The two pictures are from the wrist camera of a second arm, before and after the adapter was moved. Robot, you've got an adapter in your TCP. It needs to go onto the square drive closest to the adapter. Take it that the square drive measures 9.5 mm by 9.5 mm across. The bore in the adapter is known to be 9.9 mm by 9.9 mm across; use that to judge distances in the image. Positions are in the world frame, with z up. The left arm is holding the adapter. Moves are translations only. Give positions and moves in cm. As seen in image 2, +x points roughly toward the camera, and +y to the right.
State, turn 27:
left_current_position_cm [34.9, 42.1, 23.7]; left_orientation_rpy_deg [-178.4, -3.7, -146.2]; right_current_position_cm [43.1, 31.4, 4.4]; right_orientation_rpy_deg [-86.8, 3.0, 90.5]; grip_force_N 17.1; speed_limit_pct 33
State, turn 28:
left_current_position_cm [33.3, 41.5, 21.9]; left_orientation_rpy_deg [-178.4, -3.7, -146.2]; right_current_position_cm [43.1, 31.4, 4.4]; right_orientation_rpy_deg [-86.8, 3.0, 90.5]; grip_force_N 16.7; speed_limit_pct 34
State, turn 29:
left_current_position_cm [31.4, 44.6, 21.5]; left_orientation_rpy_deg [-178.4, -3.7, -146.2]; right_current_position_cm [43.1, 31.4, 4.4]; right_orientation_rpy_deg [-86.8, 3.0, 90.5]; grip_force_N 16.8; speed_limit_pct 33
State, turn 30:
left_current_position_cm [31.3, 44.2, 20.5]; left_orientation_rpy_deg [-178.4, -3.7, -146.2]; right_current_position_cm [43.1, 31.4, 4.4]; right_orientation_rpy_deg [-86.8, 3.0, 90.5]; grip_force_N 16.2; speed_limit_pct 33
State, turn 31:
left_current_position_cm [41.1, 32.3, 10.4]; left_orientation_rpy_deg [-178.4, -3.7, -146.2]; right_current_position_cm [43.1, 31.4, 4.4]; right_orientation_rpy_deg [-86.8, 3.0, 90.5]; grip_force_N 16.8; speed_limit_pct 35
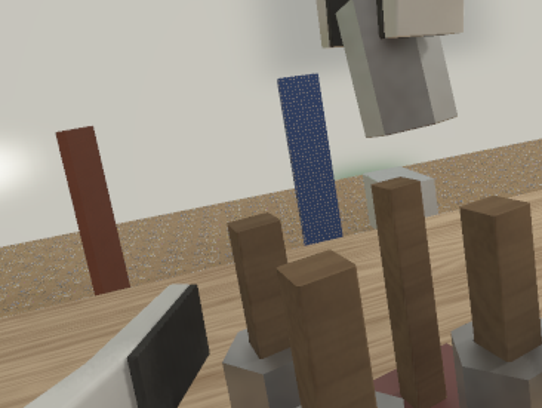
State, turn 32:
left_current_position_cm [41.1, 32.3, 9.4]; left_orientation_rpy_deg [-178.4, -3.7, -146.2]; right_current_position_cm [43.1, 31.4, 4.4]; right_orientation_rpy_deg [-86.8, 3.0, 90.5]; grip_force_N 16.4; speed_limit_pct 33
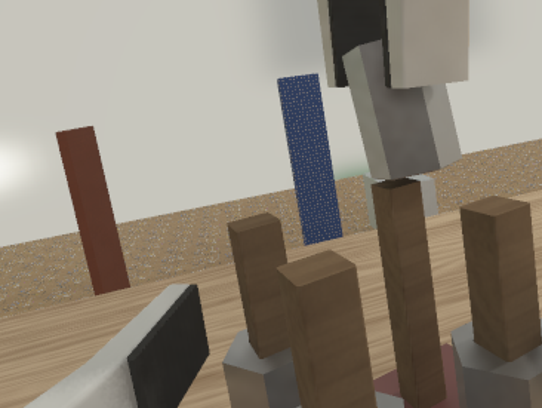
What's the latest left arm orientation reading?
[-178.4, -3.7, -146.2]
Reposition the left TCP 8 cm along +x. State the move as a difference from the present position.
[8.0, 0.0, 0.0]
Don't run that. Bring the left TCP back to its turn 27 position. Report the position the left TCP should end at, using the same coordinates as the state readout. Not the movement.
[34.9, 42.1, 23.7]
